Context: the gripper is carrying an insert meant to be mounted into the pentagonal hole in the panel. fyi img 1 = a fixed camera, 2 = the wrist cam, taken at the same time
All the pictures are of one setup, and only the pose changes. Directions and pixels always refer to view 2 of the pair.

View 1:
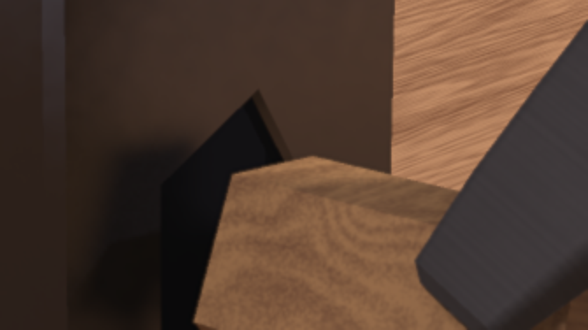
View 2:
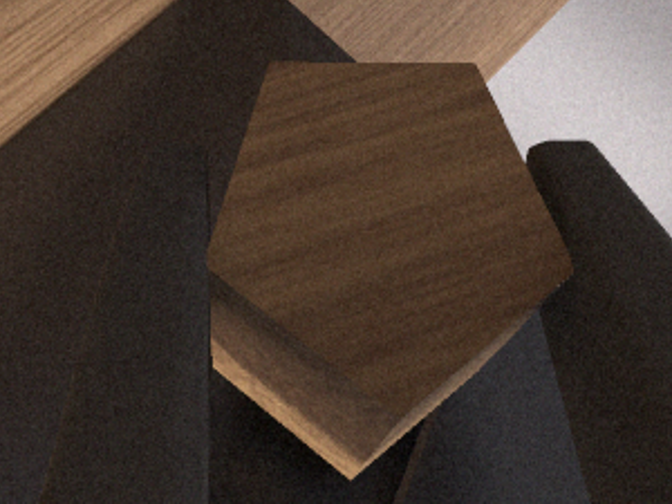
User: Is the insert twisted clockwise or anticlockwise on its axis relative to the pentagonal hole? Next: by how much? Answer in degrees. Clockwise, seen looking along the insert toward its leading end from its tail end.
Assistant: Clockwise, 26.1°
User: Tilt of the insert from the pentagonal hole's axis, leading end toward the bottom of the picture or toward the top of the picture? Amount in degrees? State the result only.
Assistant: 0.0°
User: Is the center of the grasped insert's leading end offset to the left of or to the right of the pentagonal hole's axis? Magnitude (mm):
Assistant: Right, 5.2 mm
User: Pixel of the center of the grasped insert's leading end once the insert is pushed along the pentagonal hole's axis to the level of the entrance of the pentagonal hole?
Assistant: (336, 339)

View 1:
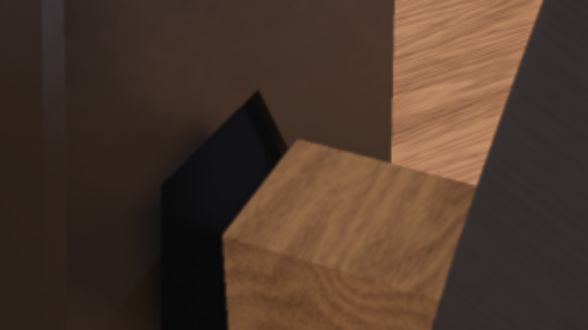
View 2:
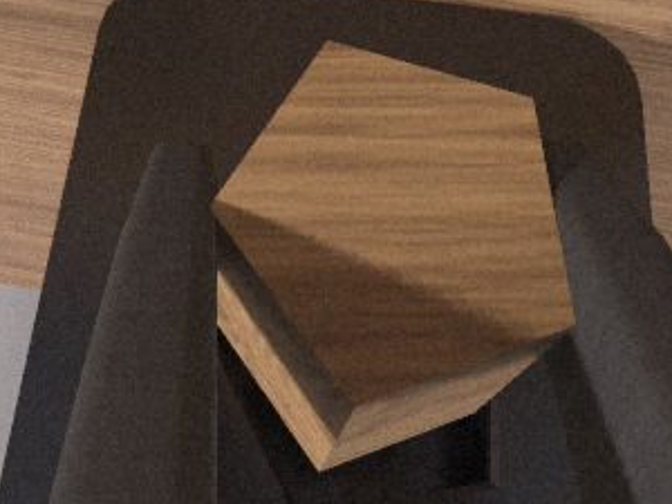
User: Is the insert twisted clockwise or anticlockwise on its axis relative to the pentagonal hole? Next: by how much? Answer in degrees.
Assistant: Anticlockwise, 8.4°
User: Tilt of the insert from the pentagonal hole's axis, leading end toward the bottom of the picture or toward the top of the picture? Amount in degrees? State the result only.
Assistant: Down, 1.4°
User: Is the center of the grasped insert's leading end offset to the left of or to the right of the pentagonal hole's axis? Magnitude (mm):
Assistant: Left, 2.1 mm
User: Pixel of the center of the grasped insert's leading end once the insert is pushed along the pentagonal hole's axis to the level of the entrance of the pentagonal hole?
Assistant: (348, 333)

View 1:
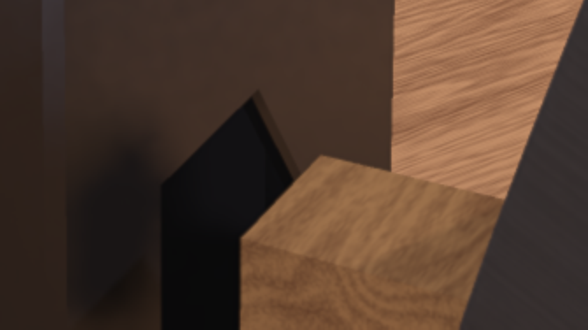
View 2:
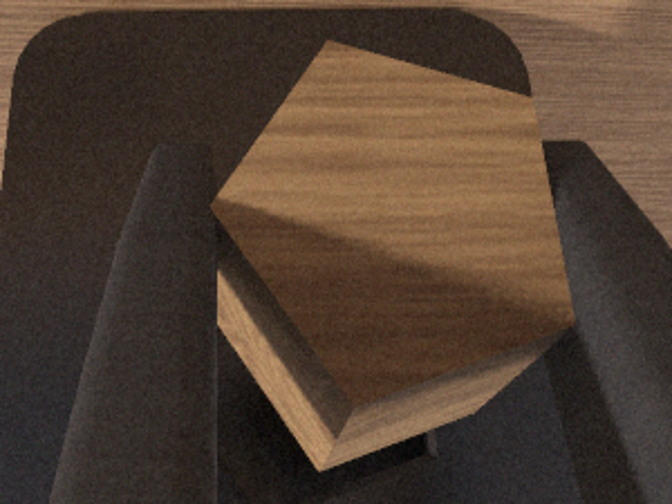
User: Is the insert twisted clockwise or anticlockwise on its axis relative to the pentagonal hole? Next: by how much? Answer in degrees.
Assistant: 0.0°
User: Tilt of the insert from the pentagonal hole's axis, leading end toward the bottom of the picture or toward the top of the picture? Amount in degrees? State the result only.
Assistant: Down, 0.3°
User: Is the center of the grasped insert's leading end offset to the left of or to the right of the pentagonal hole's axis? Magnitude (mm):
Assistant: Right, 6.3 mm
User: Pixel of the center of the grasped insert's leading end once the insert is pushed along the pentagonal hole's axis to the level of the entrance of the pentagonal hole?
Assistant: (343, 346)
